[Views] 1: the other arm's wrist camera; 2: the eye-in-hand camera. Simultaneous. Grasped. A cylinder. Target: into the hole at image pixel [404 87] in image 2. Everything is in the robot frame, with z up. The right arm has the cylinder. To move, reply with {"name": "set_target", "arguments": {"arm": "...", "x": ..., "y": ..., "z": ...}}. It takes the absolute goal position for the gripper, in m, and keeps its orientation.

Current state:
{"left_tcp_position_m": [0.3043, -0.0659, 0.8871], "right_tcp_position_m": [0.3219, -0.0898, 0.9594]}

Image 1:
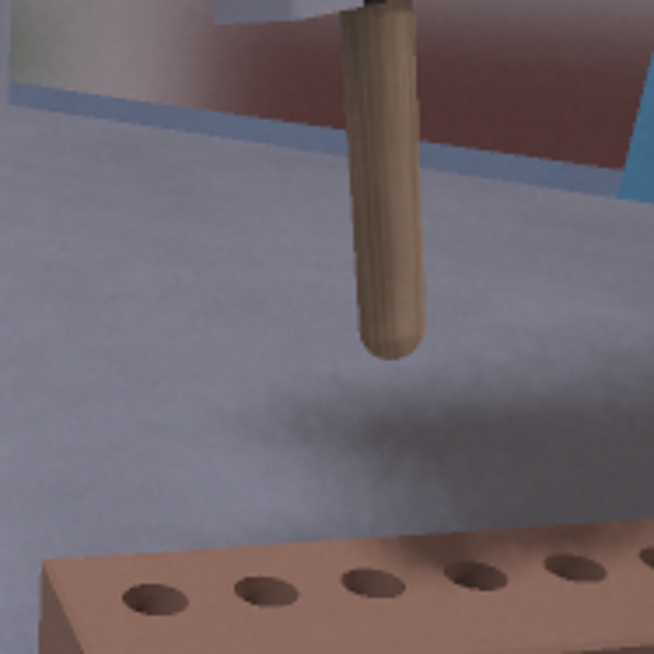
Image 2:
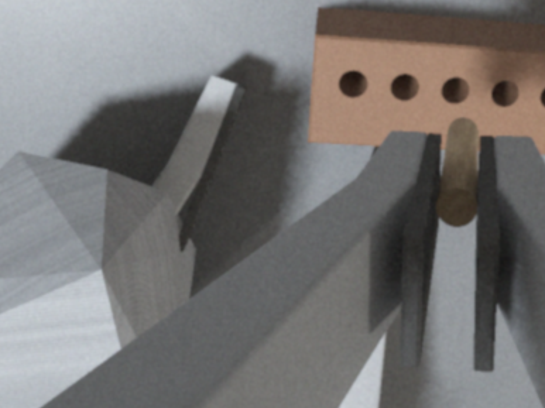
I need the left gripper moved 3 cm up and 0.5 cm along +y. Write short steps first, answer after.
Now at [0.3043, -0.0659, 0.8871]
Move by [0.0000, 0.0050, 0.0300]
x: 0.3043 + 0.0000 = 0.3043
y: -0.0659 + 0.0050 = -0.0609
z: 0.8871 + 0.0300 = 0.9171
=> {"name": "set_target", "arguments": {"arm": "left", "x": 0.3043, "y": -0.0609, "z": 0.9171}}
